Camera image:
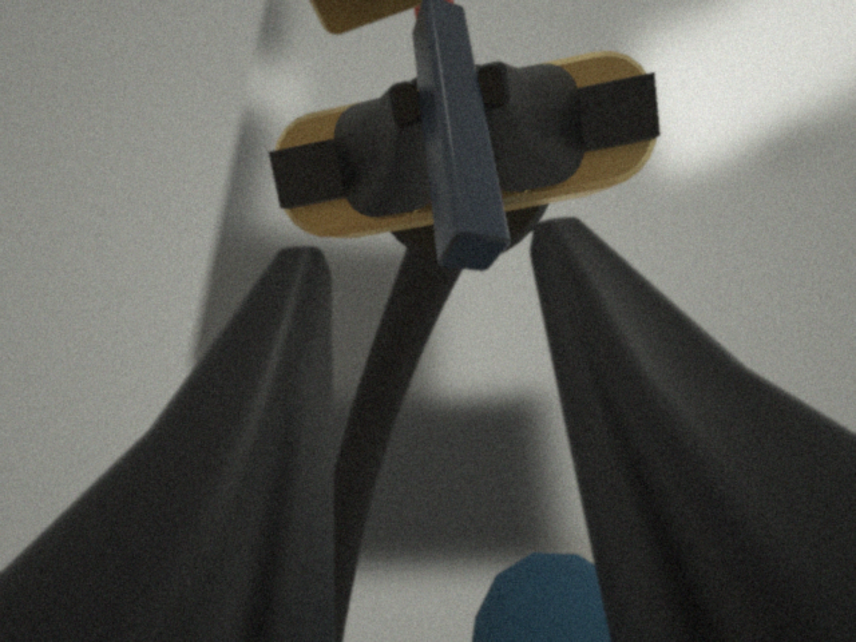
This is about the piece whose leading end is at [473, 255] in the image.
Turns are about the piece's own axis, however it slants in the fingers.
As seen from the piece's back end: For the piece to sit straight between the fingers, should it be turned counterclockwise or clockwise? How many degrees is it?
clockwise, 28.8 deg
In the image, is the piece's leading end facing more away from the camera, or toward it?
toward
